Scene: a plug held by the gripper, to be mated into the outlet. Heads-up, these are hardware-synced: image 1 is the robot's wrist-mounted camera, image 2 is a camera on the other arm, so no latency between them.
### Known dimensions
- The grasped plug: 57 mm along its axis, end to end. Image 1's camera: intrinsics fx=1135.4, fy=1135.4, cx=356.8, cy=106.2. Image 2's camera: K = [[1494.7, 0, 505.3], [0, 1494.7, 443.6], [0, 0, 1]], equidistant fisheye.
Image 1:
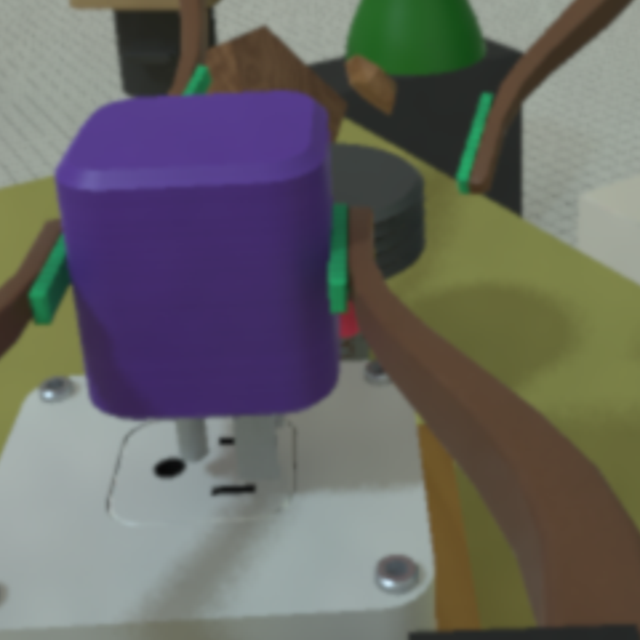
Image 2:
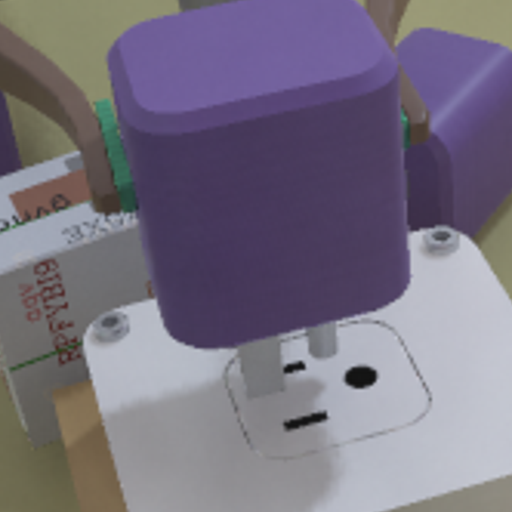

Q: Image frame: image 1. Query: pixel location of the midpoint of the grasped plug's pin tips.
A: [230, 453]
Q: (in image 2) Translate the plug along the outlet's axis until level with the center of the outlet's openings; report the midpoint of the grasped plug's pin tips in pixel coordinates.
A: [291, 381]
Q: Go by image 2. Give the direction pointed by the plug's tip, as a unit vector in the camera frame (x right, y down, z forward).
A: [0.01, 0.72, 0.70]
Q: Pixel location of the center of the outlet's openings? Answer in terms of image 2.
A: [325, 386]
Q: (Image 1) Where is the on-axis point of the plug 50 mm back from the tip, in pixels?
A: [200, 169]
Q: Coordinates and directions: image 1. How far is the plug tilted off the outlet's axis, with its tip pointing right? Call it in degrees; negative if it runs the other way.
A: 0.4
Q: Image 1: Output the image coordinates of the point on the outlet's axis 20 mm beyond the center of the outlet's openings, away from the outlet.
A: [194, 361]
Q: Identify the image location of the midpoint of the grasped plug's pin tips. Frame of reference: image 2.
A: [288, 360]
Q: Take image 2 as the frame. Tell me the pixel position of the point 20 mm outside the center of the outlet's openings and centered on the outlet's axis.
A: [313, 288]
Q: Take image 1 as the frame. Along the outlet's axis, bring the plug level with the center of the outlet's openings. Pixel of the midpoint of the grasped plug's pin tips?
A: [233, 477]
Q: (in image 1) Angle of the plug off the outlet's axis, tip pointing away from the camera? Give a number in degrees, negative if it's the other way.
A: 0.7
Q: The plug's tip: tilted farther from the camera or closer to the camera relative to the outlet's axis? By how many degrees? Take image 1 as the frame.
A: Farther, 0.7°
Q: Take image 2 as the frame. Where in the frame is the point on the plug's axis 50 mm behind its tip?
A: [251, 86]
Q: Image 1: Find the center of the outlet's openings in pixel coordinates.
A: [205, 466]
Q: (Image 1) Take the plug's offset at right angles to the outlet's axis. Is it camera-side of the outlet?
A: Yes.
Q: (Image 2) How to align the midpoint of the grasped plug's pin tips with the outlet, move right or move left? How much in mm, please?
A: Right, 5.4 mm
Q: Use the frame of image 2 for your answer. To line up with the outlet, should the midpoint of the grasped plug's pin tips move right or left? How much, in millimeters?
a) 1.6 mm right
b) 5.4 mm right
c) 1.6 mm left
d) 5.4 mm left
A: b
